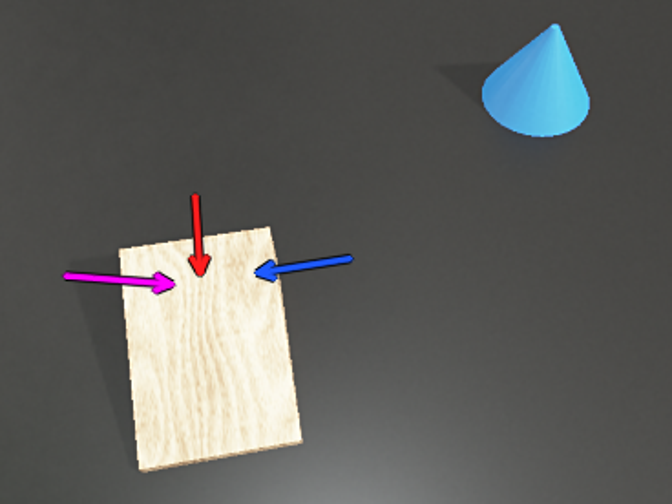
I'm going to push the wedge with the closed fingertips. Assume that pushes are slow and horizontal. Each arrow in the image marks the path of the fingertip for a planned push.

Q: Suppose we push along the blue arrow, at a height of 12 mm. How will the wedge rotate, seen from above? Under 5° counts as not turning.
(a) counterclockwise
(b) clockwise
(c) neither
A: a
